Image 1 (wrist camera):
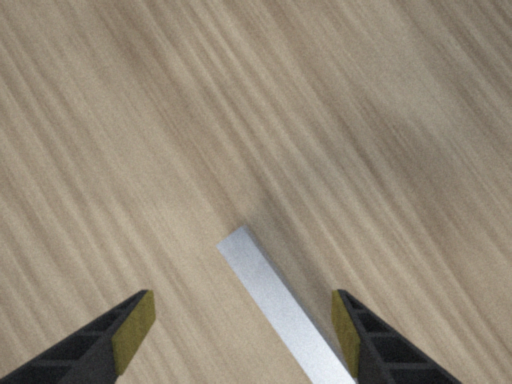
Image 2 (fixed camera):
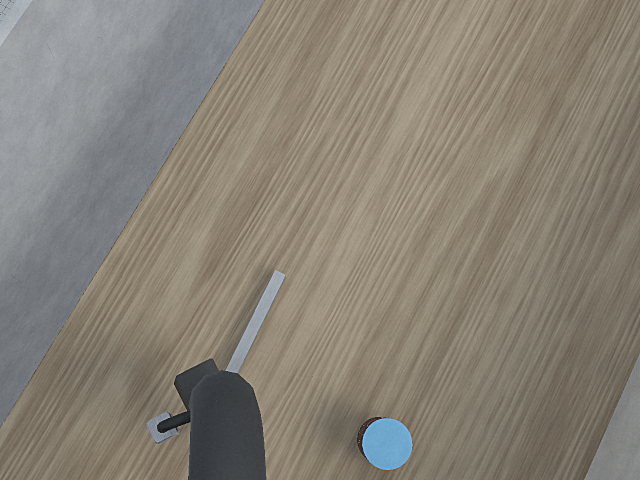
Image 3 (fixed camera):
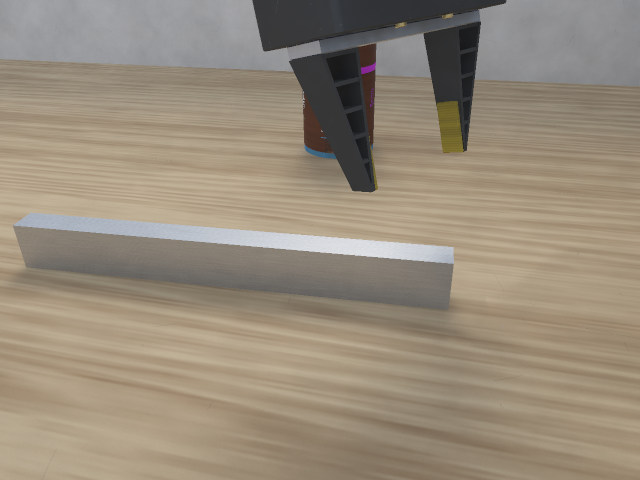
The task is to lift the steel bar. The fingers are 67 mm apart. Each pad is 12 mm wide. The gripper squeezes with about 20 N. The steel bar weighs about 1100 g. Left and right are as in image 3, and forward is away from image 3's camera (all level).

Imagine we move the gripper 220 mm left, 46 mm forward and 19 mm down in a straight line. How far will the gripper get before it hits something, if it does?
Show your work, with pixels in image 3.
Path of the gripper's tip: (413, 169) to (34, 174)
Height above the table: 76 mm to 58 mm
Nothing is in the way.
Answer: All the way
